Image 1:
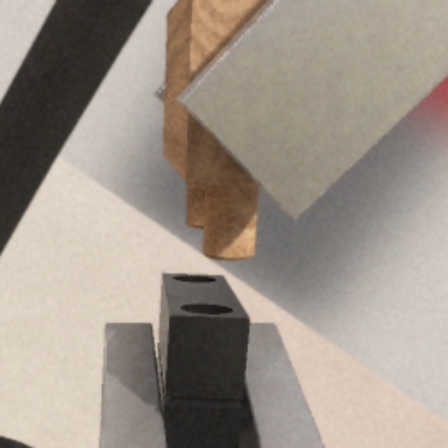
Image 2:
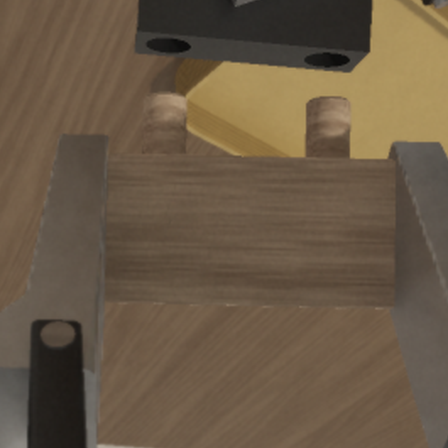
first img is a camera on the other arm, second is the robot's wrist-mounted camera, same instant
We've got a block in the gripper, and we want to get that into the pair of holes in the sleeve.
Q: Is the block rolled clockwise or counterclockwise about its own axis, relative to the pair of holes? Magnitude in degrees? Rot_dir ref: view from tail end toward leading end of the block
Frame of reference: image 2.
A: 2 degrees counterclockwise
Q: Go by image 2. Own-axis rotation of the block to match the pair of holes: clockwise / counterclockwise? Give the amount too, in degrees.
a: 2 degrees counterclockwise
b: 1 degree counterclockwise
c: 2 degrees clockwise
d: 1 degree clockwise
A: c
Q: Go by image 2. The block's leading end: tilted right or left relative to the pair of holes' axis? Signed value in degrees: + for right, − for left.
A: -3
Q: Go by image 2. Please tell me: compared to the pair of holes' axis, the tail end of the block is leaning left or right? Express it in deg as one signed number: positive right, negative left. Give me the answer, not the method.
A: +3
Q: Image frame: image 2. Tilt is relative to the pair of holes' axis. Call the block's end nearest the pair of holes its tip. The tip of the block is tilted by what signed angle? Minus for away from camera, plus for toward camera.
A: +2°
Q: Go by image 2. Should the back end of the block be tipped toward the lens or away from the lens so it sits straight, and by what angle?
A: Toward the lens, 2°
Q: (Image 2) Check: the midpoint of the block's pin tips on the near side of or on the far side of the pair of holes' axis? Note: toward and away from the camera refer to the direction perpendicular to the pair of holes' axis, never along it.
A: near side
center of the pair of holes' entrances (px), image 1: (200, 292)
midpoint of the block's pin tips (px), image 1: (216, 239)
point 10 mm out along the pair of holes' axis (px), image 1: (204, 235)
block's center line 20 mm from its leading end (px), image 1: (222, 118)
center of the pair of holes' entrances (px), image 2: (247, 52)
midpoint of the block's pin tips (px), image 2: (246, 98)
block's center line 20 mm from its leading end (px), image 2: (244, 206)
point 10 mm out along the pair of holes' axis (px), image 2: (244, 104)
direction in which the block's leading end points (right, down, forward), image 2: [0.02, -1.00, 0.04]
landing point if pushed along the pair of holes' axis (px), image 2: (250, 49)
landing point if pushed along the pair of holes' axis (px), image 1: (212, 293)
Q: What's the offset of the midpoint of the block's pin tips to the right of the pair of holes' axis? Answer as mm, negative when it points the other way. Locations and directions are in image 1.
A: +2.1
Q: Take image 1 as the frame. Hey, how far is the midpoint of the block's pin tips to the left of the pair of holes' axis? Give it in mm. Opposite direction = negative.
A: -2.1
